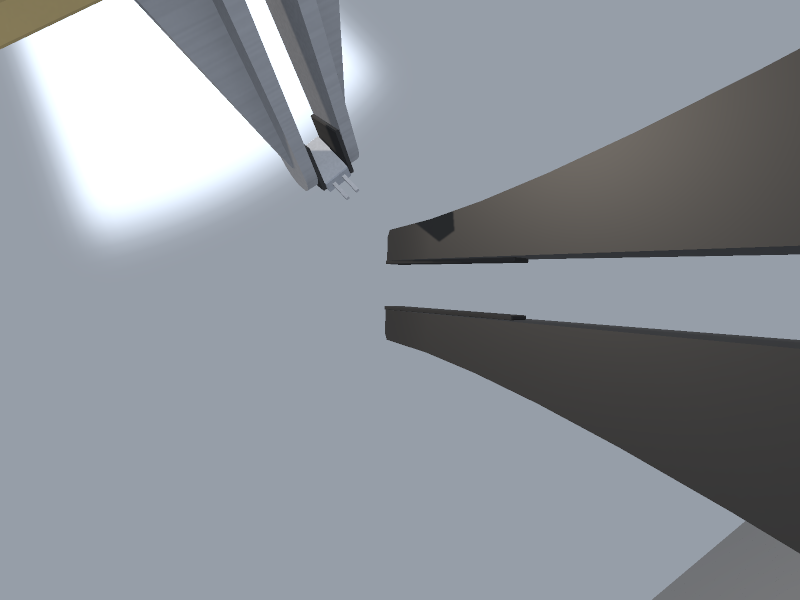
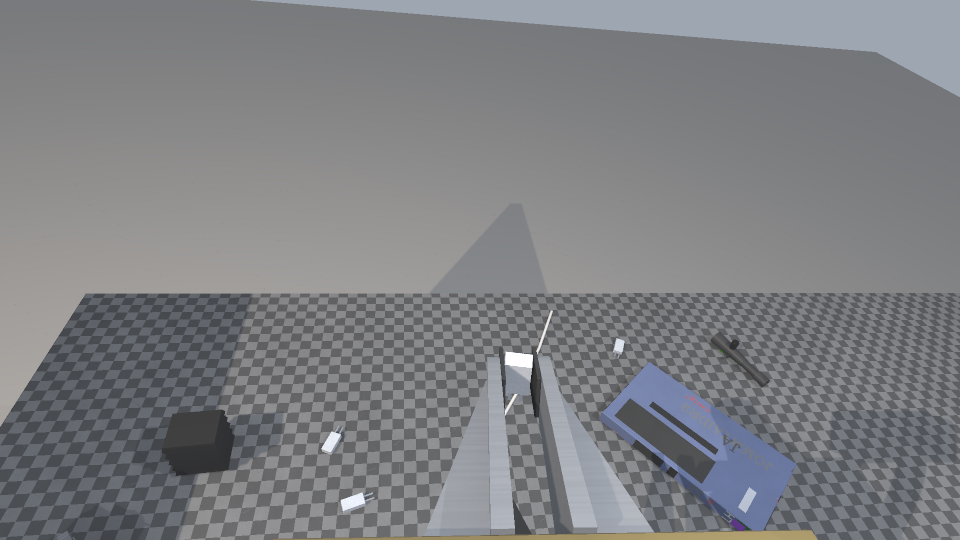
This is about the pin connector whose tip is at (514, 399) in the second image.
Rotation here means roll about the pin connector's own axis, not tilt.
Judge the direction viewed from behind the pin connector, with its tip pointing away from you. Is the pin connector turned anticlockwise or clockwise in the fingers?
Clockwise
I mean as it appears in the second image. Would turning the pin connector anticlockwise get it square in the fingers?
Yes
